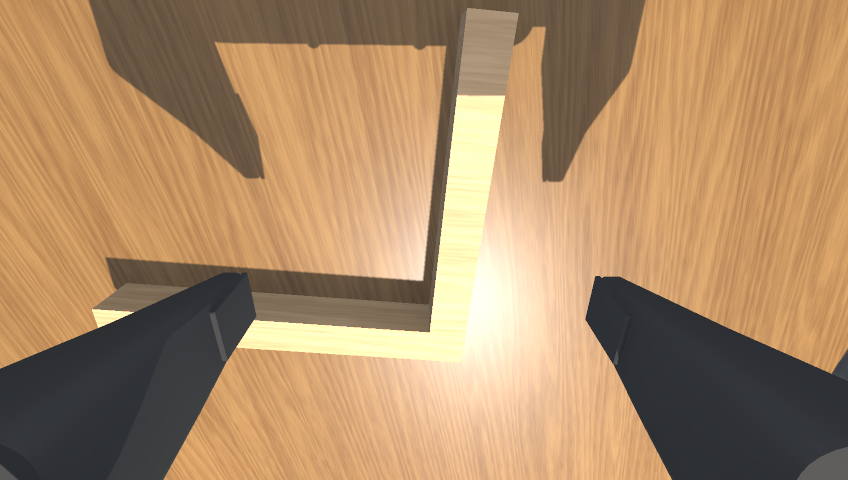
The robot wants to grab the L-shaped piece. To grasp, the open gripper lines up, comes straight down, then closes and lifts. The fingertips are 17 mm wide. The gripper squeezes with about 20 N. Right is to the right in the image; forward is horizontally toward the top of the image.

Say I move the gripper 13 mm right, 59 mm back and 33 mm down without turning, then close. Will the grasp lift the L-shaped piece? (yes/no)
no
